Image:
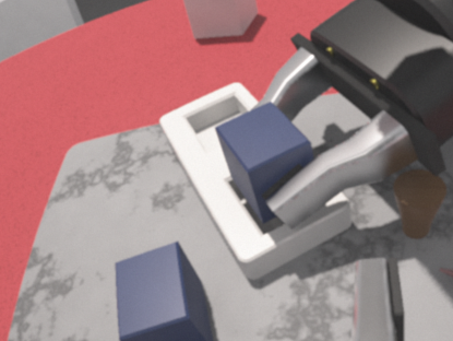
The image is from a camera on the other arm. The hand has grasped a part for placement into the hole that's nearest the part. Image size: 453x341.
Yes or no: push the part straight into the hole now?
Yes. It's lined up and straight, so guide it straight in.
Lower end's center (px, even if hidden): [273, 186]
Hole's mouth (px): [274, 188]
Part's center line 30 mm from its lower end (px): [261, 137]
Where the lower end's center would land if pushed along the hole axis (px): [273, 186]
